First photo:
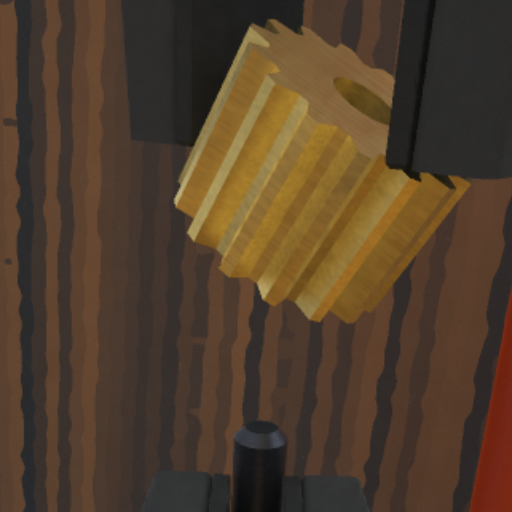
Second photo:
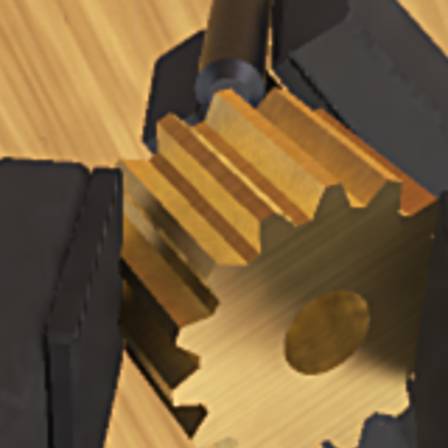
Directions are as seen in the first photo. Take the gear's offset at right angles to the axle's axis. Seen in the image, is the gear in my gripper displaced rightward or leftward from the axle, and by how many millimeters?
Rightward, 1 mm
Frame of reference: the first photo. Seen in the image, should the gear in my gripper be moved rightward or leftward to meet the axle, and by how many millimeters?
Leftward, 1 mm
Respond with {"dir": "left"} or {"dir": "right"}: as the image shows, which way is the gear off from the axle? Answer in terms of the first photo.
{"dir": "right"}
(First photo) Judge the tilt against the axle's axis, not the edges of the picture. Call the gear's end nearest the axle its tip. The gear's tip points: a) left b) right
a
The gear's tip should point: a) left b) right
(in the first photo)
b
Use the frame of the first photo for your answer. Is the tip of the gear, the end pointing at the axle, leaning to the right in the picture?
No
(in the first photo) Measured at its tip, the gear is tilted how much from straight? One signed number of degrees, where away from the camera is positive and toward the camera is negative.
+18°
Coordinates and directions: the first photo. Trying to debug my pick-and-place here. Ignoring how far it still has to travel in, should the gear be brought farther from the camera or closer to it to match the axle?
Farther
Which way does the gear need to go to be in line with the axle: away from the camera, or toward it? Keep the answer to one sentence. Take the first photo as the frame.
It needs to go away from the camera.
